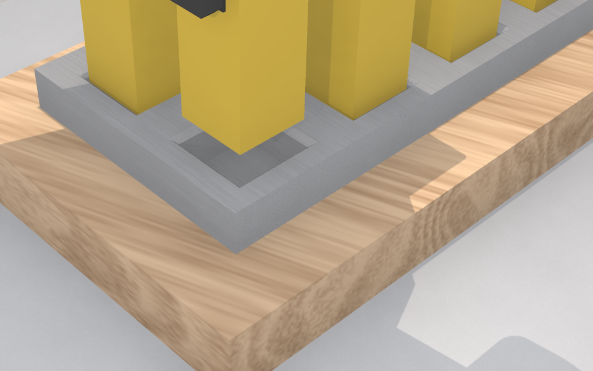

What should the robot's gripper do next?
It's lined up and straight, so push it straight in.

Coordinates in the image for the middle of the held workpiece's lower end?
(243, 117)

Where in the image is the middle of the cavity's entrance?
(243, 140)

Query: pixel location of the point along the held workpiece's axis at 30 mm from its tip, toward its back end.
(242, 28)

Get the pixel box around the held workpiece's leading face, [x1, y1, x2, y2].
[181, 83, 304, 155]

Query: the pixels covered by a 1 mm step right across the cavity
3.4

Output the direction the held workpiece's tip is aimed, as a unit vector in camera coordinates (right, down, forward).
[-0.03, 0.77, 0.63]

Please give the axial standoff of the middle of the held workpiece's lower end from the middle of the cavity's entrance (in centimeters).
0.83 cm

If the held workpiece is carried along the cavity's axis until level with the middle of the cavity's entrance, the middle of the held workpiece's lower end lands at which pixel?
(243, 140)

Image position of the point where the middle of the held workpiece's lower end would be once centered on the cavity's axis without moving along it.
(242, 117)
